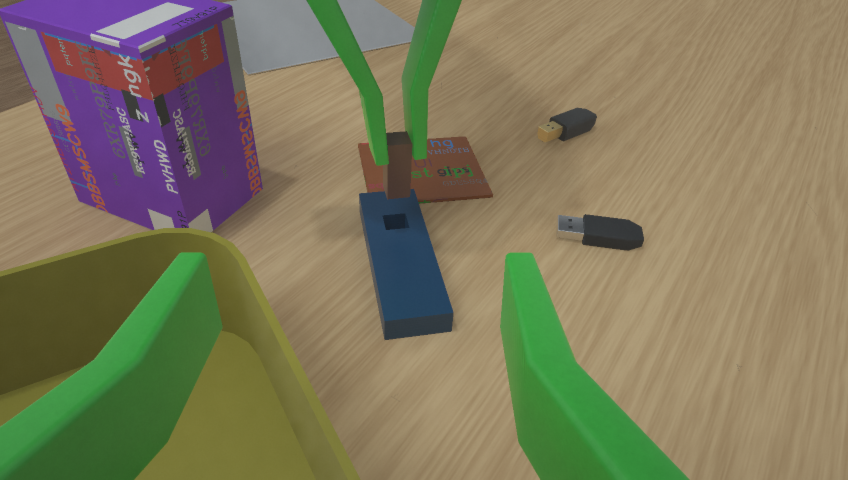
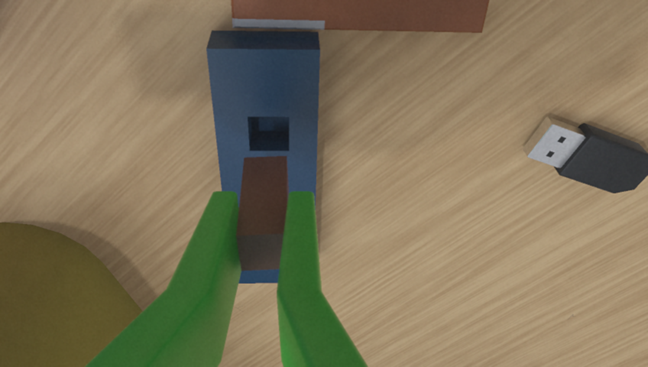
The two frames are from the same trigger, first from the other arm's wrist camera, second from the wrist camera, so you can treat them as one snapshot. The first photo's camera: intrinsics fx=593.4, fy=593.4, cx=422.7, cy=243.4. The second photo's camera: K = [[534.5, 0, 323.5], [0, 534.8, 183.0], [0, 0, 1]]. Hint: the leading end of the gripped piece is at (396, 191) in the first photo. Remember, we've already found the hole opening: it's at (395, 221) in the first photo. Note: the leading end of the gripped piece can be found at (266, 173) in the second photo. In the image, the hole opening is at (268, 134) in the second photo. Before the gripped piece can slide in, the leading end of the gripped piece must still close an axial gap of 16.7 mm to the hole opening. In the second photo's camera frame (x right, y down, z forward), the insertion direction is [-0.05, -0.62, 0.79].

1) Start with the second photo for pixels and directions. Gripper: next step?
Roll the gripped piece 2° clockwise, as seen from its back end. Then slide it straight in.
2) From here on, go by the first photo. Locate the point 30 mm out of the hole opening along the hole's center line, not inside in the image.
(396, 164)
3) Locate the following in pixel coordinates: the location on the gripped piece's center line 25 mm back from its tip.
(397, 140)
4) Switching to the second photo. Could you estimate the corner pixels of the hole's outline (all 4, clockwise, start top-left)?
(247, 116), (289, 116), (289, 150), (249, 151)
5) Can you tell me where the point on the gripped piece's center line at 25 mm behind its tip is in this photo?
(263, 249)
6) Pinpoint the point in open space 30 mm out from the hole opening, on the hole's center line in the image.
(264, 209)
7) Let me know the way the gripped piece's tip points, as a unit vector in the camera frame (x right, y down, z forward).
[-0.06, -0.62, 0.79]
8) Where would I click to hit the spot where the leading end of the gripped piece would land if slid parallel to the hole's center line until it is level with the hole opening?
(269, 135)
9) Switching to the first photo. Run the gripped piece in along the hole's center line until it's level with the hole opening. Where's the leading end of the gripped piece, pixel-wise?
(396, 221)
